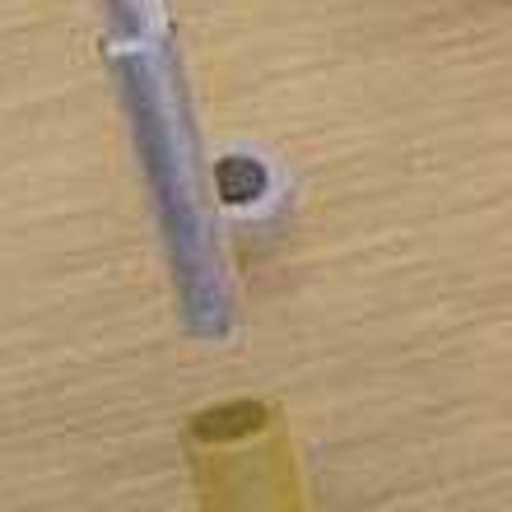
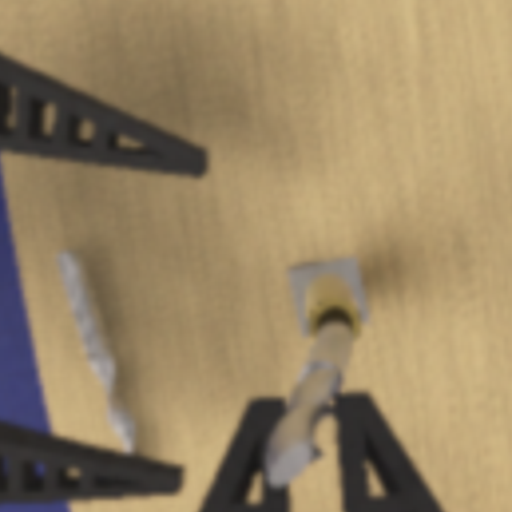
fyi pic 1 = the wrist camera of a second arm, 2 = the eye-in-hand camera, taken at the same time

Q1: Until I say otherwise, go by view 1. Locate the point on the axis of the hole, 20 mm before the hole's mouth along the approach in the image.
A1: (179, 223)

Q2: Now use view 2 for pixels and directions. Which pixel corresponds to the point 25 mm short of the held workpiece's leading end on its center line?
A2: (322, 376)

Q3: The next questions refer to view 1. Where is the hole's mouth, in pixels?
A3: (230, 420)

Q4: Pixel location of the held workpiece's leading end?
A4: (211, 323)

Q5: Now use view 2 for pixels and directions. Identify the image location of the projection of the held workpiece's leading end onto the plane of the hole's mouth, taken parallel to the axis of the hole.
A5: (333, 327)

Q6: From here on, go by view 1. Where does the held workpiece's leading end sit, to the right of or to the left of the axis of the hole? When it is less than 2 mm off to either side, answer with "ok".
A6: ok

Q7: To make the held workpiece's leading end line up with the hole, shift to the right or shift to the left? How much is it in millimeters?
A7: left, 0.6 mm

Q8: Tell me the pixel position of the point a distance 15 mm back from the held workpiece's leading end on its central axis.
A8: (173, 177)

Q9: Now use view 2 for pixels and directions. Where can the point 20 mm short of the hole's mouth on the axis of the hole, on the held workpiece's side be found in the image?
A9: (340, 350)

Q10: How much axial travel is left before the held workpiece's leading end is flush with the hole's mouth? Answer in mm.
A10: 10.1 mm

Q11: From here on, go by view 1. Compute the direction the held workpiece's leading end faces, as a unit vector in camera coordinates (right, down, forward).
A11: [0.19, 0.89, 0.42]

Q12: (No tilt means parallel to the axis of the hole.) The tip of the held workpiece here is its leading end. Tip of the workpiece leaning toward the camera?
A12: No

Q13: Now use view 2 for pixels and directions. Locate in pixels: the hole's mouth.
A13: (334, 325)

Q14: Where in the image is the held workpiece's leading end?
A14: (335, 339)

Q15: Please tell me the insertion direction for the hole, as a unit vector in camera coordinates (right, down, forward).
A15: [0.00, 0.04, 1.00]

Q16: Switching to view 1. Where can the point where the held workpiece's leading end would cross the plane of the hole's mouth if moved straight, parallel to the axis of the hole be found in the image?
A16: (237, 420)
